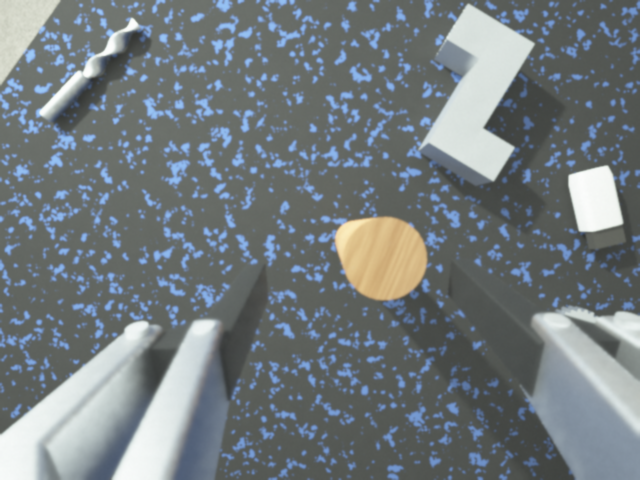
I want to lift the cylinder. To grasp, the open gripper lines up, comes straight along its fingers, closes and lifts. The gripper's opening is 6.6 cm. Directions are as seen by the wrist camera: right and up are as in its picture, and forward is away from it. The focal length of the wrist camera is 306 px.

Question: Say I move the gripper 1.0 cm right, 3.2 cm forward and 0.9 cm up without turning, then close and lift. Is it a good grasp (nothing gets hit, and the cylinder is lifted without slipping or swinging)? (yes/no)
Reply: yes

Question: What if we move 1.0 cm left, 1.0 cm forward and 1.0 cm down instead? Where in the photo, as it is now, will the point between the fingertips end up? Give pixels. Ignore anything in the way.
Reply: (328, 302)

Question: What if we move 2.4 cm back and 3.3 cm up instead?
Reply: (367, 174)
